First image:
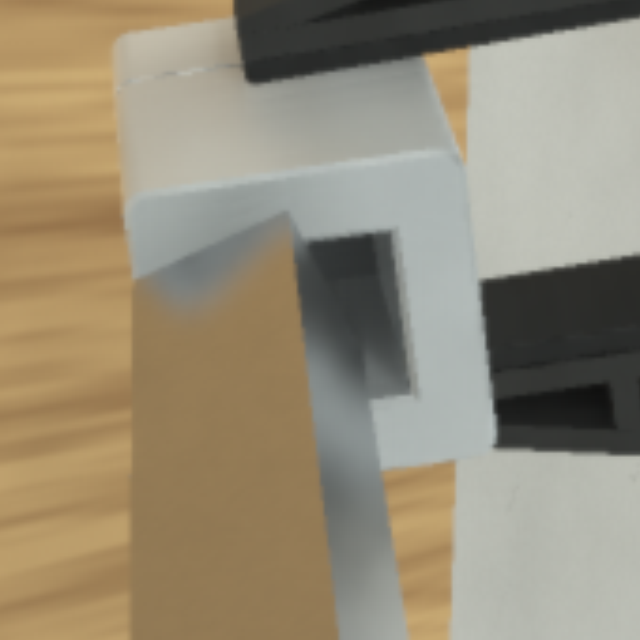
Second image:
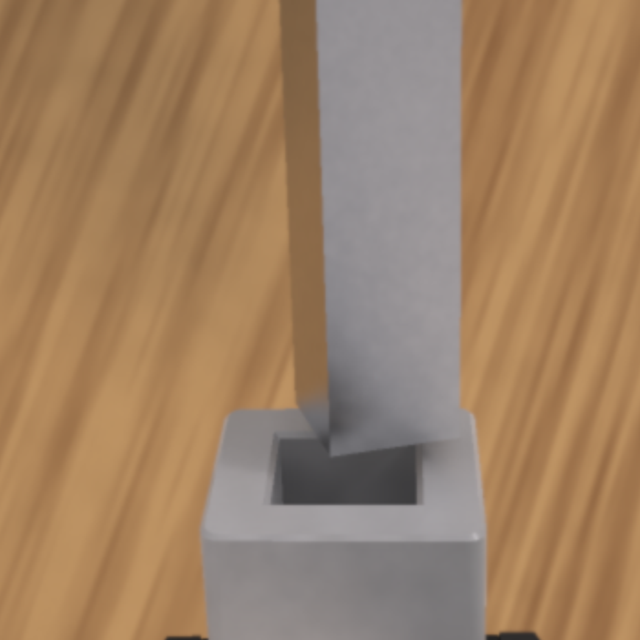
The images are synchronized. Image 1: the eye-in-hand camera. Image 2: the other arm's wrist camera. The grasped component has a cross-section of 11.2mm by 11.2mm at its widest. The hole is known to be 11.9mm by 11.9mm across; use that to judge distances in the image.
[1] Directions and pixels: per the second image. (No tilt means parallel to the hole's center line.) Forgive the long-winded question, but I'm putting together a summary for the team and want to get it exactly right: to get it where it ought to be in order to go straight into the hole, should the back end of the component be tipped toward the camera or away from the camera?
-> Toward

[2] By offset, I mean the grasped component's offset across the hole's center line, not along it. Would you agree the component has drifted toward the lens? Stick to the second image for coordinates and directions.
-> No

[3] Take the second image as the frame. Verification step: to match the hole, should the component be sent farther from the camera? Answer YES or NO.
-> NO

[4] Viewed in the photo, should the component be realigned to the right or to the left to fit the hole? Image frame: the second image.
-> Left

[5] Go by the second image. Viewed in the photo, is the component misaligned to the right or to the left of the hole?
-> Right

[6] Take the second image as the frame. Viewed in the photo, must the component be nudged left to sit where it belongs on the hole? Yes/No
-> Yes

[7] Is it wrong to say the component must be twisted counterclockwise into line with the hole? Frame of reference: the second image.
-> Yes

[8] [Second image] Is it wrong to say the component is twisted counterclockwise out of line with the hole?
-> No

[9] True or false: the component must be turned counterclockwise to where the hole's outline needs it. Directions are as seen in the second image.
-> False
